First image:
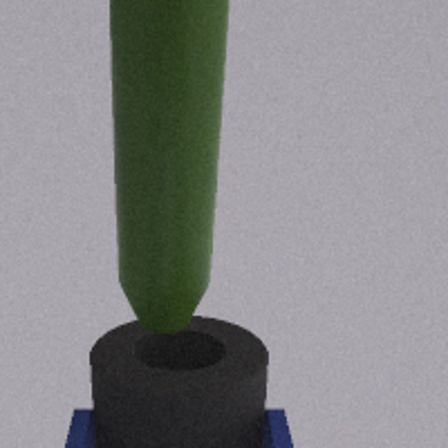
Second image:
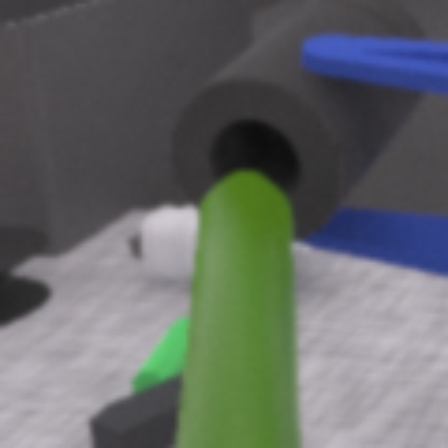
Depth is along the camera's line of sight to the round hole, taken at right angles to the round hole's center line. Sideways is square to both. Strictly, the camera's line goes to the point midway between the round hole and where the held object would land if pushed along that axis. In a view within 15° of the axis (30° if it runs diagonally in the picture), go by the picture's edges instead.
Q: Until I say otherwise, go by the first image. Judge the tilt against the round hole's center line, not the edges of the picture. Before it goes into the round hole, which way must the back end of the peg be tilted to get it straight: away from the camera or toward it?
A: The back end must be tilted 21° away from the camera.
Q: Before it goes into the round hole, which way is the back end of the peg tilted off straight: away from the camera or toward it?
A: The back end is tilted 21° toward the camera.
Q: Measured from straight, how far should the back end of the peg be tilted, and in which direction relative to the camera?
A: 21°, away from the camera
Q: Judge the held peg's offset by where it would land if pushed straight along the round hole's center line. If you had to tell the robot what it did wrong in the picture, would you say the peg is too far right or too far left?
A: I'd say it's too far left.
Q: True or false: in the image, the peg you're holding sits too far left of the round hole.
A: True
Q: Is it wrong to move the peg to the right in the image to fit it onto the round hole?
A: No
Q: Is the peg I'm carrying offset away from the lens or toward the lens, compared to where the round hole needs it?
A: It's offset toward the lens.
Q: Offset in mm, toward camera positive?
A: 1.1 mm
